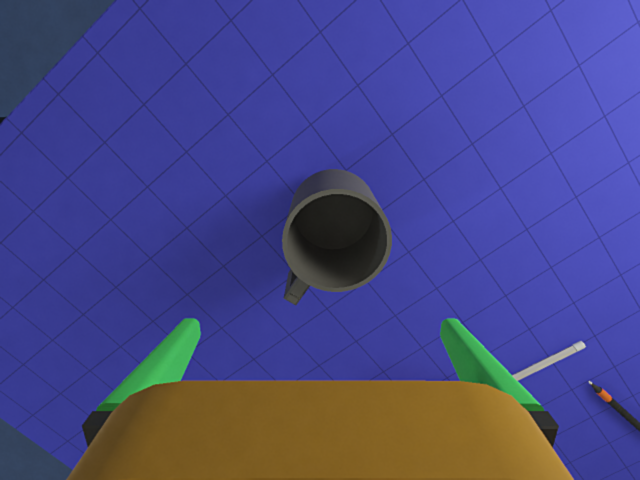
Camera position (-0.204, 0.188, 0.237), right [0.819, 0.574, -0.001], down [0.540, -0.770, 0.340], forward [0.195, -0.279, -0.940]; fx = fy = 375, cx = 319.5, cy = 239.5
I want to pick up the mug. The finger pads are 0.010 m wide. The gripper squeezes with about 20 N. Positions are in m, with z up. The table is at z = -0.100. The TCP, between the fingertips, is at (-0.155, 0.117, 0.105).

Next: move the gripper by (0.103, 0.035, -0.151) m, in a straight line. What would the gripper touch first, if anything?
The mug

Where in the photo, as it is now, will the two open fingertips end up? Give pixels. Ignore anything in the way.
(388, 256) and (509, 256)

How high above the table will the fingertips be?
0.053 m

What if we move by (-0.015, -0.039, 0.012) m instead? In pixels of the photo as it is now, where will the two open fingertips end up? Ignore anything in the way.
(111, 394) and (357, 395)

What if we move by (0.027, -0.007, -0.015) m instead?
(254, 349) and (465, 349)

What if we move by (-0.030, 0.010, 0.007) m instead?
(137, 279) and (404, 279)

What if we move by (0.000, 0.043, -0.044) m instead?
(269, 216) and (471, 216)

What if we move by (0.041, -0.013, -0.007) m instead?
(269, 385) and (484, 385)

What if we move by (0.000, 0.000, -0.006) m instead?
(204, 319) and (436, 320)
